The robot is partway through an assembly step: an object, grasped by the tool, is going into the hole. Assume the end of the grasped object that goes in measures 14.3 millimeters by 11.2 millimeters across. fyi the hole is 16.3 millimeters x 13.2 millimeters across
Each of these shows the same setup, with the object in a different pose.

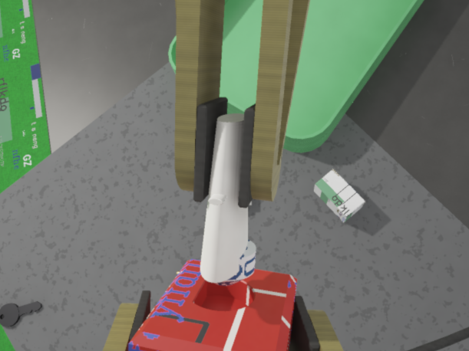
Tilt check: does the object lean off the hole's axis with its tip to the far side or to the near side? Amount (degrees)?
0 deg
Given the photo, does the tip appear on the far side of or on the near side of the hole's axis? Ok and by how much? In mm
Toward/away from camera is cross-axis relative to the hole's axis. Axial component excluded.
near side, 0.1 mm
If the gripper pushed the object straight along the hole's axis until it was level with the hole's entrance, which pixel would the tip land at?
(223, 292)

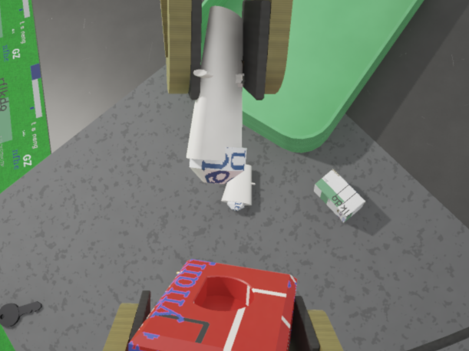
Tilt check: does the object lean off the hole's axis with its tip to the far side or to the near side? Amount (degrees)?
near side, 11 deg
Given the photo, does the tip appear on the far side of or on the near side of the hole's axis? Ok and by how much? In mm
far side, 5.3 mm
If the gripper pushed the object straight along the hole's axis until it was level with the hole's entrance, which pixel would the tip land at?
(208, 280)

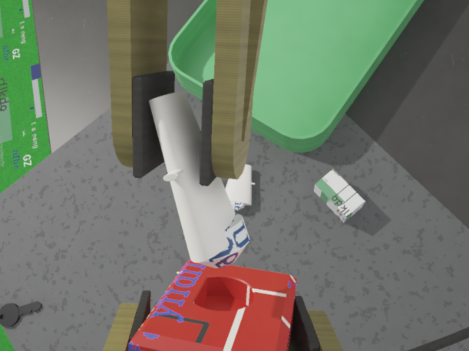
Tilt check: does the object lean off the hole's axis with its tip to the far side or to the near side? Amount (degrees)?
near side, 5 deg
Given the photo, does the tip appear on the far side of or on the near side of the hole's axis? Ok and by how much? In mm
near side, 4.8 mm
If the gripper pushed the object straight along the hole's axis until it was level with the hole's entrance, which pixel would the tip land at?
(221, 302)

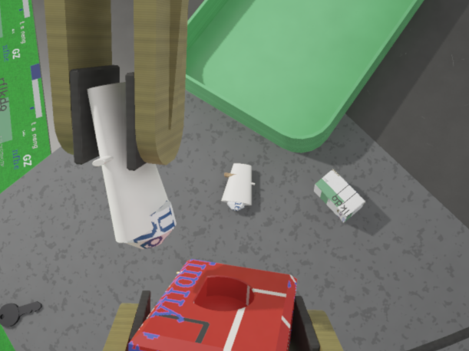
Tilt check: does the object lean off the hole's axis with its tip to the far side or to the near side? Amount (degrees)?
near side, 4 deg
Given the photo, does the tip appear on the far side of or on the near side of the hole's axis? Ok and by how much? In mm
far side, 4.8 mm
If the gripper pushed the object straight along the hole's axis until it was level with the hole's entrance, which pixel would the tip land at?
(150, 280)

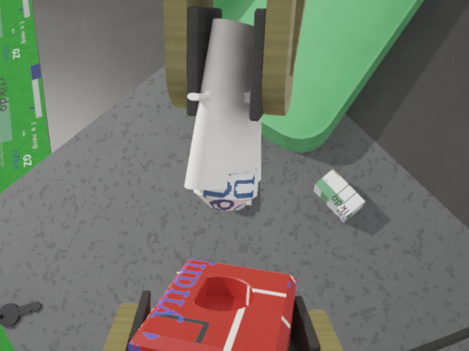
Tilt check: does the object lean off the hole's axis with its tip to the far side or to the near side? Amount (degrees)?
near side, 5 deg
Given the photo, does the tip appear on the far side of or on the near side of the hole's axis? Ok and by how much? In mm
near side, 3.1 mm
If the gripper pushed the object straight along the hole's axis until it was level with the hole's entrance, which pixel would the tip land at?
(218, 298)

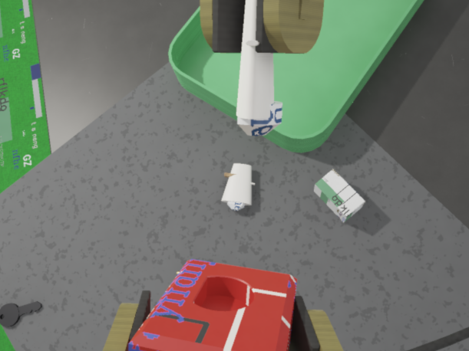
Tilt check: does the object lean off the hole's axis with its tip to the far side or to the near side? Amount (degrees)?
near side, 1 deg
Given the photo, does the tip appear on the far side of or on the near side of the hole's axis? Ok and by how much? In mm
far side, 25.6 mm
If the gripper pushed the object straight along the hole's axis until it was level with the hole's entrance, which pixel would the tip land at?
(246, 249)

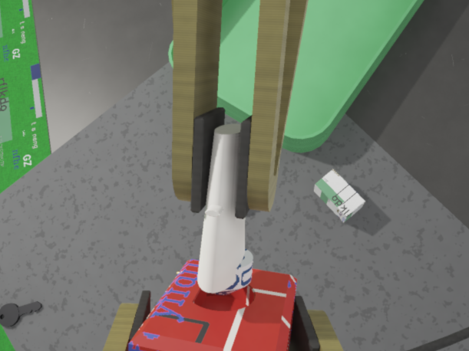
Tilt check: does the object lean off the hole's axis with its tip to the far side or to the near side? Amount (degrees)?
0 deg
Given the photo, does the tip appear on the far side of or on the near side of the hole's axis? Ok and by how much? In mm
0.0 mm
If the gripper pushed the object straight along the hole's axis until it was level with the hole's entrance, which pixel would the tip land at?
(220, 291)

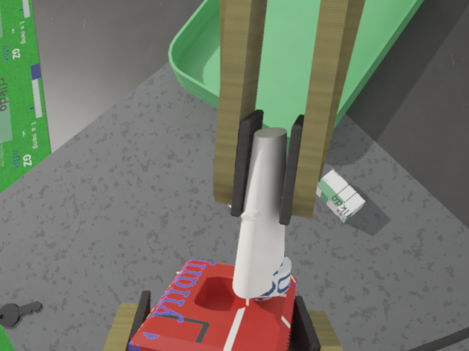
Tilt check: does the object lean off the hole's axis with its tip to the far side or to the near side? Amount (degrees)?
0 deg
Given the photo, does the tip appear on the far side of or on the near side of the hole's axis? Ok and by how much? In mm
near side, 1.3 mm
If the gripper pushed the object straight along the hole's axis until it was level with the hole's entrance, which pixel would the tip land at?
(257, 298)
